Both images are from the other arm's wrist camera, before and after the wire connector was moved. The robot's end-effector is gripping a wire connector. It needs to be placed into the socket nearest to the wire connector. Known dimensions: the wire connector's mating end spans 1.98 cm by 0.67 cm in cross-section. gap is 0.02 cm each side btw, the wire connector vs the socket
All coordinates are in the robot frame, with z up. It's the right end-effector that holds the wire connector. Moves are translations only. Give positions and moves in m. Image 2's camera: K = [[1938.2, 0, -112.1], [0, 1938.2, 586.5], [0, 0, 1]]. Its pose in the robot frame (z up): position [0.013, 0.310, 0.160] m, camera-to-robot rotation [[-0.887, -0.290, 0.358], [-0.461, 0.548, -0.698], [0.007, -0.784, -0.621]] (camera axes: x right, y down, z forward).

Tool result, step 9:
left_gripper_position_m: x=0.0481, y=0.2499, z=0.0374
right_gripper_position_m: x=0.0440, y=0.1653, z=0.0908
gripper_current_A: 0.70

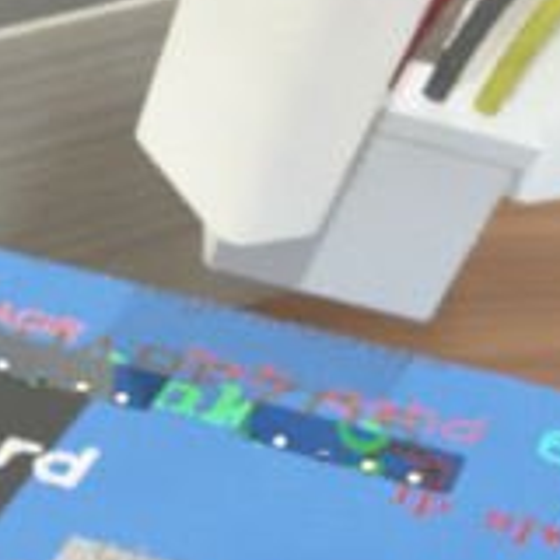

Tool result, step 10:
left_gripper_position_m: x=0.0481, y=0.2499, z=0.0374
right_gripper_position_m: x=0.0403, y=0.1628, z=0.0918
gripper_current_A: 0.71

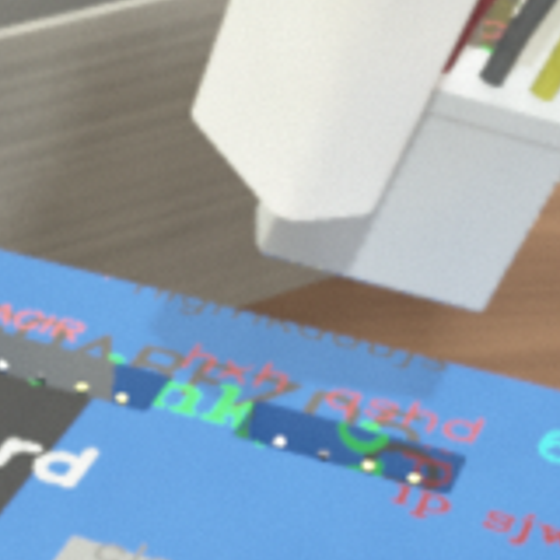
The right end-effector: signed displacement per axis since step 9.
x=-0.0037, y=-0.0025, z=0.0010

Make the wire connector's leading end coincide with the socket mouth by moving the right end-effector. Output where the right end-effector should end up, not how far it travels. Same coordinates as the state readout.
x=0.0394, y=0.1610, z=0.0723

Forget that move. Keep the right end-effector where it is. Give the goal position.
x=0.0403, y=0.1628, z=0.0918
